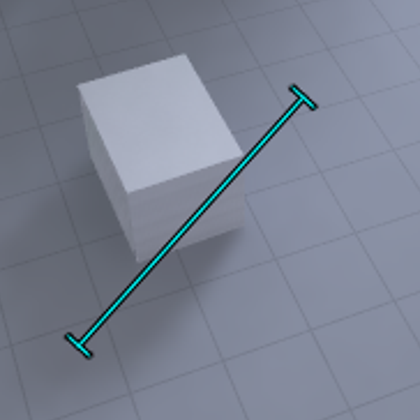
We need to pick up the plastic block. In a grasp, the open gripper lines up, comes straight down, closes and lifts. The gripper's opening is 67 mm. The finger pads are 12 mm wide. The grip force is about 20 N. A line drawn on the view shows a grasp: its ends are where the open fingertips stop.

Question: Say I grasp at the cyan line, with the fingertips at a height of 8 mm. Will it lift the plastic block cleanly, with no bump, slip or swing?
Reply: No.
